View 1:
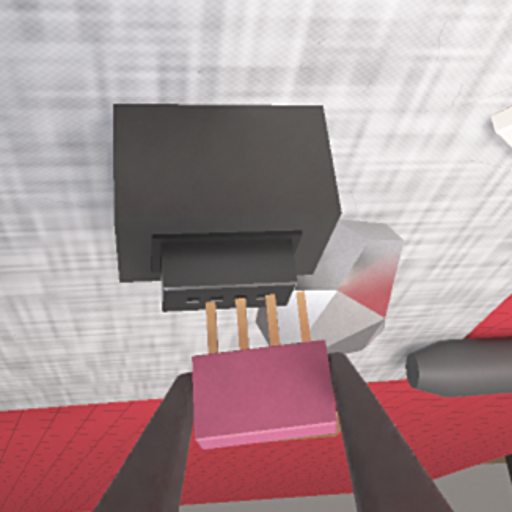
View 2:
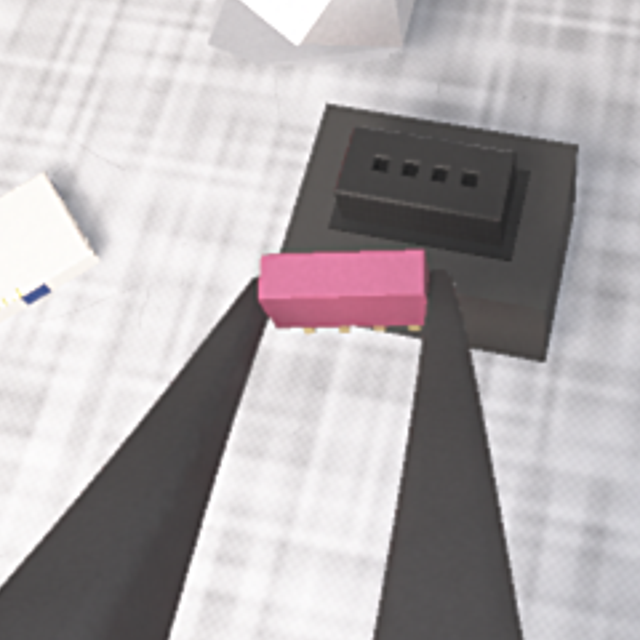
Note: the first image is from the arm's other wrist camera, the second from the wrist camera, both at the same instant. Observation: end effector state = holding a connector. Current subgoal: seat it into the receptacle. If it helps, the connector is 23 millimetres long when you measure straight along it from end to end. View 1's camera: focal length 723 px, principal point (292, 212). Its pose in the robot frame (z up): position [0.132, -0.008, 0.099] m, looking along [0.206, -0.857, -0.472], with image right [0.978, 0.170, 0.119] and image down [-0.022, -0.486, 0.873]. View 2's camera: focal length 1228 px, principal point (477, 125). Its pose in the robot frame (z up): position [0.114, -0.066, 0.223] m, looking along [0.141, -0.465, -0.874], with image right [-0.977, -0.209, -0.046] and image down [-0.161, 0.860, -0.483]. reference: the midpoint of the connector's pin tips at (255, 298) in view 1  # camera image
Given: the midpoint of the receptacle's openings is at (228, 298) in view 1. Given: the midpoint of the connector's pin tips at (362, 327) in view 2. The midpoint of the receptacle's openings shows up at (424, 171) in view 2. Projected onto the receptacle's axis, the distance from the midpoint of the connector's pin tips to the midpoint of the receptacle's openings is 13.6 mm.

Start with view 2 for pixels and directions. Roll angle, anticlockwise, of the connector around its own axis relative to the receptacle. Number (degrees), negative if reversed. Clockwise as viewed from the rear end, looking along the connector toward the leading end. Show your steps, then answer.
Across its leading end, its midline runs from (305, 329) to (420, 325)
Matched to the receptacle, that would run from (307, 316) to (418, 338)
So it's rolled about 13° anticlockwise
Answer: 13

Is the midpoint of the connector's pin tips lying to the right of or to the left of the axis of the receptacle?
left

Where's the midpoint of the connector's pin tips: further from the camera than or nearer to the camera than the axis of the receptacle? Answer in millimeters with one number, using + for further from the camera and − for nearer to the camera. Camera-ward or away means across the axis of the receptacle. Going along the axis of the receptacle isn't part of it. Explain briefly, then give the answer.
View 2: leading end at (362, 327), receptacle at (424, 171)
View 1: leading end at (255, 298), receptacle at (228, 298)
Let g be the gap along the axis, d the offset away from view 2's camera, and s the offset to the right in view 2
s ≈ -15.4 mm
In view 2 it looks -20.7 mm out along the axis: 0.46 g + 0.89 d + 0.07 s = -20.7
In view 1 it looks 0.4 mm out along the axis: 0.93 g + 0.35 d + 0.13 s = 0.4
Solving: g = 13.5 mm, d = -29.0 mm
Answer: -29.0
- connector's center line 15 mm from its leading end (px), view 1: (263, 385)
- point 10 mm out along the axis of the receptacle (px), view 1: (232, 342)
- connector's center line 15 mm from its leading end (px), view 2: (349, 293)
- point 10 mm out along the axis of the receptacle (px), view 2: (419, 142)
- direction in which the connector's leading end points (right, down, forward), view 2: [0.04, 0.45, 0.89]
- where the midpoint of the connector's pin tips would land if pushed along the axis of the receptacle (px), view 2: (374, 357)
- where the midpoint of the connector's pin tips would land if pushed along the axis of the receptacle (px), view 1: (248, 227)

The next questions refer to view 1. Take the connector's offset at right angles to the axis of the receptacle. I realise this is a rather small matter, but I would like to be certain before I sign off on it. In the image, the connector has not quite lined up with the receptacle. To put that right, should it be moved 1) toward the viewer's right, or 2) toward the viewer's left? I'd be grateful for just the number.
2

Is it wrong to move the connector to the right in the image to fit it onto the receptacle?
Yes
